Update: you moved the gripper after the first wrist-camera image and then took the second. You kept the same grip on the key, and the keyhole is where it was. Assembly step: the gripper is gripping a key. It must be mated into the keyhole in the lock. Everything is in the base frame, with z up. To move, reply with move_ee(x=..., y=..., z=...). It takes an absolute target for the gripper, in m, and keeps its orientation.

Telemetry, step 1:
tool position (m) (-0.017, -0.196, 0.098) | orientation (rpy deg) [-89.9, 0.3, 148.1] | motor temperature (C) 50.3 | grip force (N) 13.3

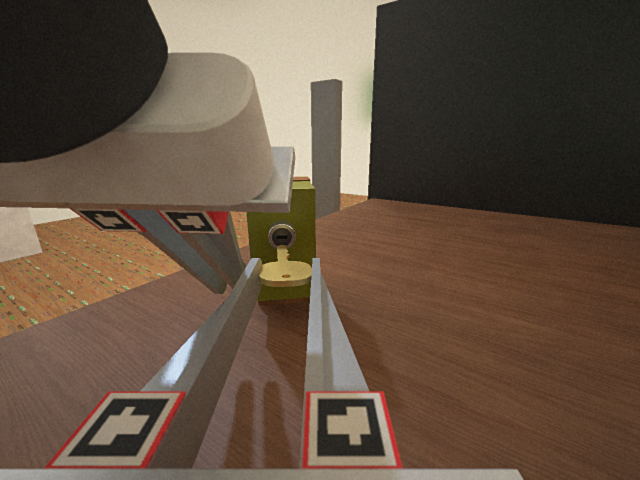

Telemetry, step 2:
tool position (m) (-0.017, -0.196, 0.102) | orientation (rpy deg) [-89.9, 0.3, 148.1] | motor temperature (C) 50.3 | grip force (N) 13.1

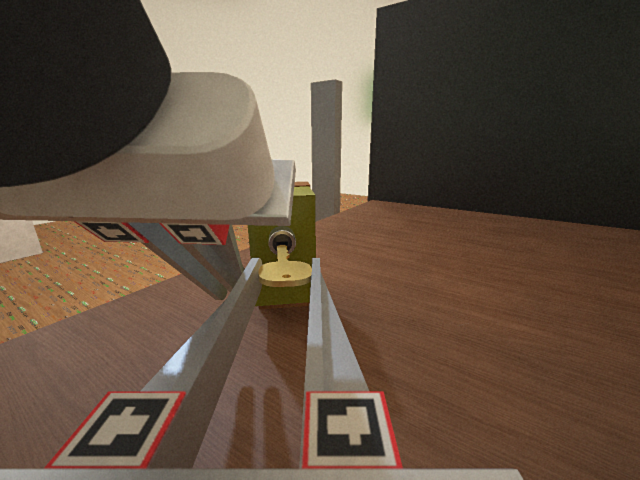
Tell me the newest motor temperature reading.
50.3 C

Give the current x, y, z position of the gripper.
(-0.017, -0.196, 0.102)
